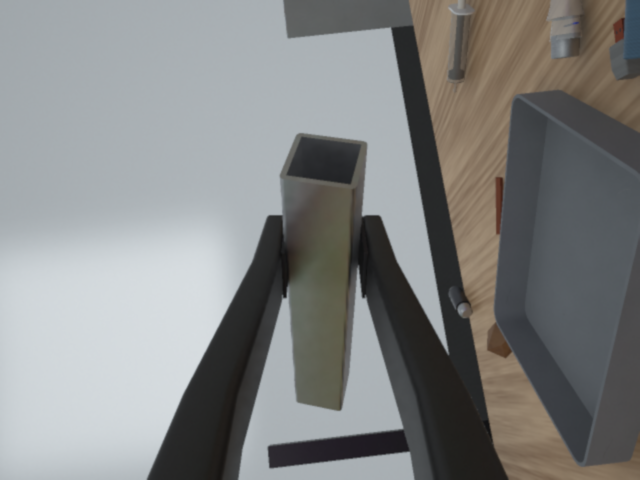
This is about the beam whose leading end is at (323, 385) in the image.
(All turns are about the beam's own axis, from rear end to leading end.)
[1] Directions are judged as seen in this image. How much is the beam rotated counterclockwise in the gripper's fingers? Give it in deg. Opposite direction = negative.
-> -12.3
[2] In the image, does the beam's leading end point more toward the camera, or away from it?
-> away
